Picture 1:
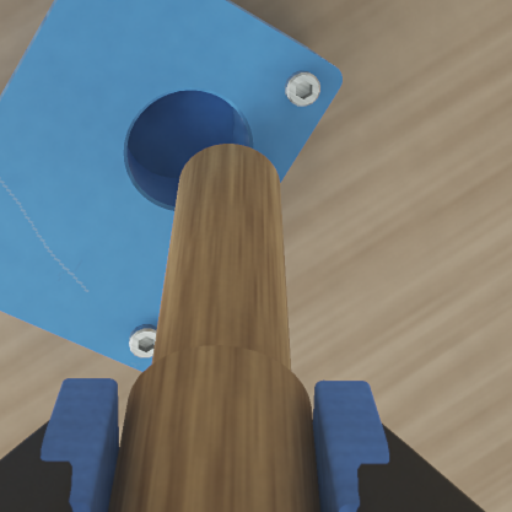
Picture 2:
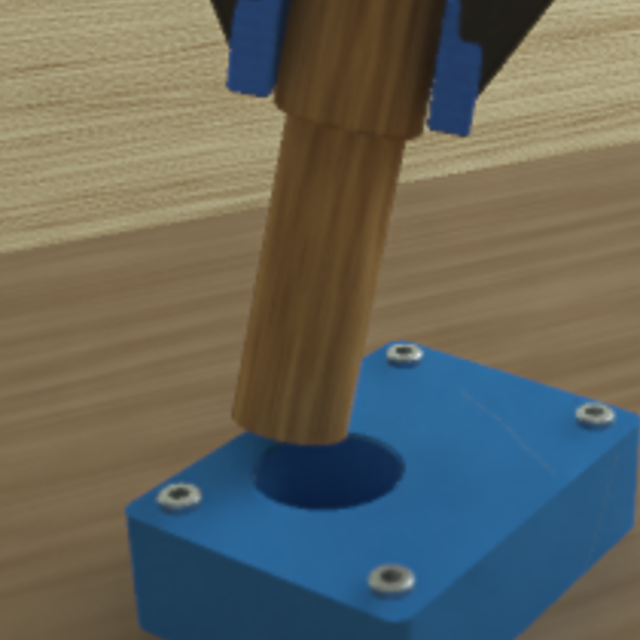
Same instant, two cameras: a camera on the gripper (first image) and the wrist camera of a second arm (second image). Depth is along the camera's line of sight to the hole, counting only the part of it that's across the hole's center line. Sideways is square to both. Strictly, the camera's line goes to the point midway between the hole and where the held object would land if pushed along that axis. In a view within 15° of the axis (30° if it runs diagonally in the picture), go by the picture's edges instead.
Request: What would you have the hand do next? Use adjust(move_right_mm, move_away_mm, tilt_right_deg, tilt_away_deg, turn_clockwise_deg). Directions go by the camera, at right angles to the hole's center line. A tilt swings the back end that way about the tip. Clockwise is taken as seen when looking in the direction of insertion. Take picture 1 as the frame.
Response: adjust(-3.4, -6.5, 15, -8, 0)
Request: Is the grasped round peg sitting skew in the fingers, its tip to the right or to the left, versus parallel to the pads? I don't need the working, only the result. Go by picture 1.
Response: Right
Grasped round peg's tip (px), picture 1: (229, 187)
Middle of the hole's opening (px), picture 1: (189, 151)
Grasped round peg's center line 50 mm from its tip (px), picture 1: (215, 487)
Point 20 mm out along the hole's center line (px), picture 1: (208, 199)
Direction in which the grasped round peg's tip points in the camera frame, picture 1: [0.03, -0.45, 0.89]
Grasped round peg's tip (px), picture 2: (289, 424)
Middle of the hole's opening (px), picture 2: (328, 469)
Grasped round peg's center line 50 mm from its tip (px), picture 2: (360, 52)
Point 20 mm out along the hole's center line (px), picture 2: (322, 334)
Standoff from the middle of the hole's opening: 4.0 mm
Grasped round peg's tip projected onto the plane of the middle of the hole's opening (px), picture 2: (291, 449)
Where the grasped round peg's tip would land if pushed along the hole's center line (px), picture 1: (225, 178)
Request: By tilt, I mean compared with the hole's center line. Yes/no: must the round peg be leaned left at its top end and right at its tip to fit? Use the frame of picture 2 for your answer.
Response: yes
